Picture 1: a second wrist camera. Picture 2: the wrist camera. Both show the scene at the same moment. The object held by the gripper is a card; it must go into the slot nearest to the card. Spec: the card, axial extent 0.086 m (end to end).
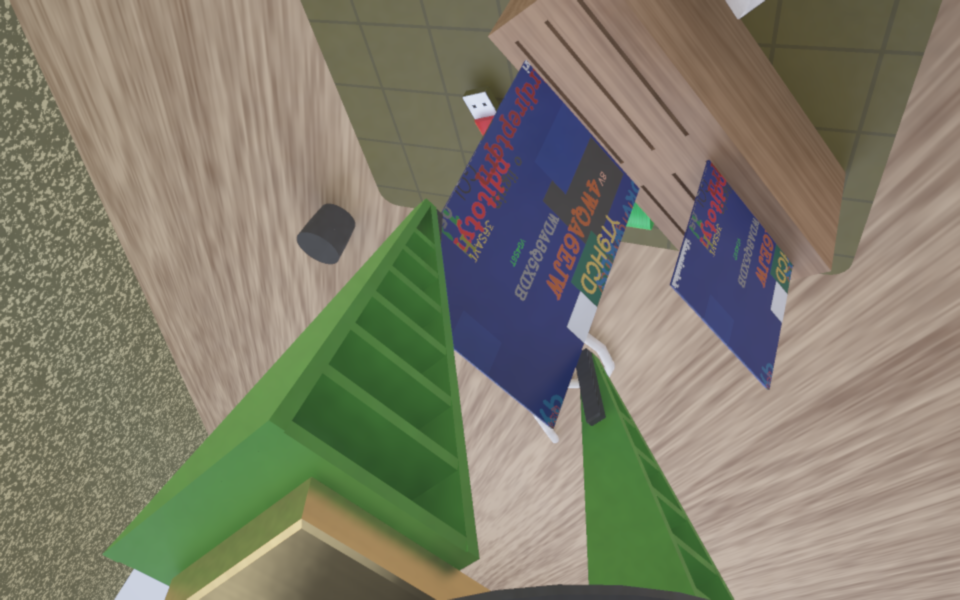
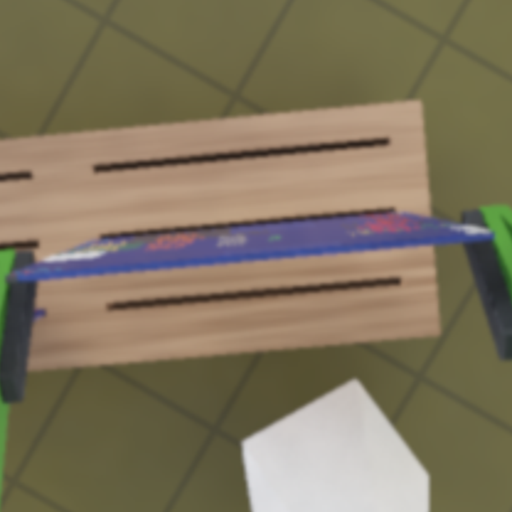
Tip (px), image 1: (585, 127)
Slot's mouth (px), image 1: (602, 88)
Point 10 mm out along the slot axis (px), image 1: (593, 109)
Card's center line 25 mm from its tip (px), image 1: (559, 187)
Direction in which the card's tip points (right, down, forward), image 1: [0.37, -0.78, 0.51]
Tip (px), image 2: (247, 228)
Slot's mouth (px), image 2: (246, 224)
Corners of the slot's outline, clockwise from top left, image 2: (103, 233), (391, 207), (391, 215), (104, 242)
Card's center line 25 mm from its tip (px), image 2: (247, 234)
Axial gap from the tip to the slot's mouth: 18.5 mm
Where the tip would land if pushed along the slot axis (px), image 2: (247, 224)
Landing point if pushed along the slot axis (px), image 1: (602, 88)
